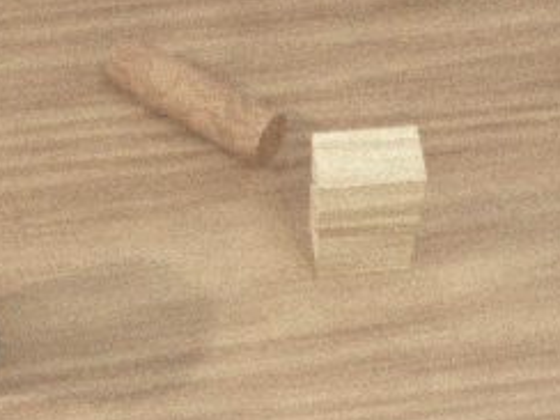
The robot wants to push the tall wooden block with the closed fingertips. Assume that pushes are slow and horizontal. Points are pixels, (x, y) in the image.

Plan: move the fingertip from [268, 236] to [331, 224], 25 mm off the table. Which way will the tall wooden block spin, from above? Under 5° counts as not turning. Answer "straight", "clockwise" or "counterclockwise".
straight
